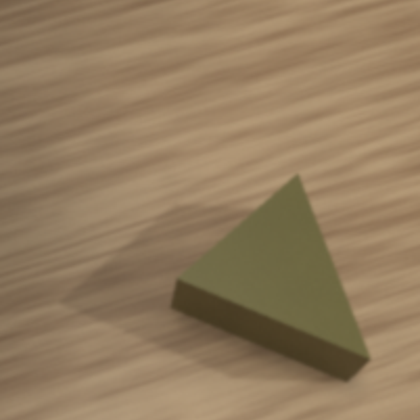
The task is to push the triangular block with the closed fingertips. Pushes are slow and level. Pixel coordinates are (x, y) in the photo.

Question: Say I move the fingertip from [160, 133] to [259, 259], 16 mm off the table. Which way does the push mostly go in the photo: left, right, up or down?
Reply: down

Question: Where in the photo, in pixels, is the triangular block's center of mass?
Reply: [273, 283]

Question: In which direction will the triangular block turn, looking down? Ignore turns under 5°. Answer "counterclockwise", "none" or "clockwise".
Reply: none
